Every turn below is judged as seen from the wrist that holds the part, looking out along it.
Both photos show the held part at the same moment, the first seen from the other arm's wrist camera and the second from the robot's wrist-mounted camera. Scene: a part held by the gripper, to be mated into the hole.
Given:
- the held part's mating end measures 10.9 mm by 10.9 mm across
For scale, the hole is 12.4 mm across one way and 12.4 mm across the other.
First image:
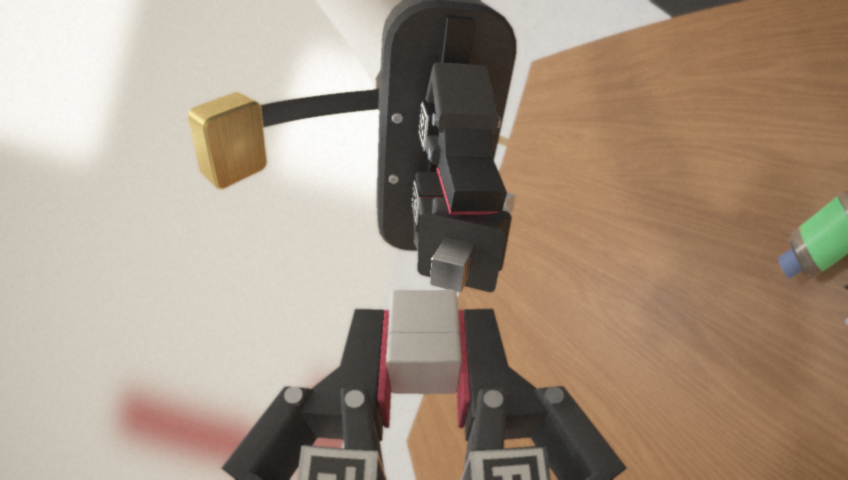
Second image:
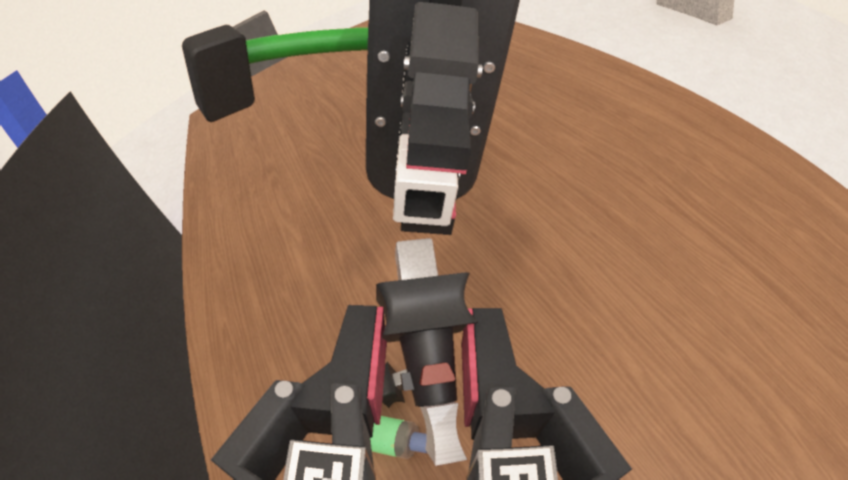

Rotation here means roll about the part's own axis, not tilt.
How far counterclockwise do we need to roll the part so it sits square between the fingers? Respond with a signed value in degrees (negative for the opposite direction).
6
